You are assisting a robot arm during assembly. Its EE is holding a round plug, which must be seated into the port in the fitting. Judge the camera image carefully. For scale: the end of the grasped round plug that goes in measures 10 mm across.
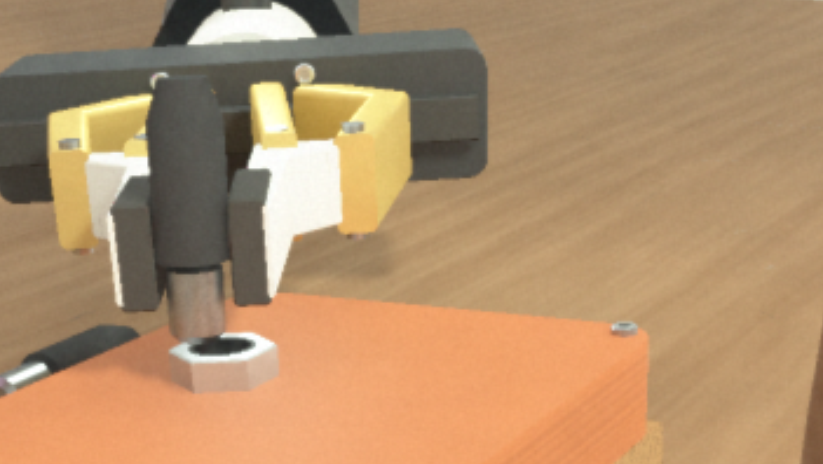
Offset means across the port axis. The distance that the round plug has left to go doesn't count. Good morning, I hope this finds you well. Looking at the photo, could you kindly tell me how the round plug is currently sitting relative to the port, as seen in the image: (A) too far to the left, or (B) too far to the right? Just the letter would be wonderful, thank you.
A
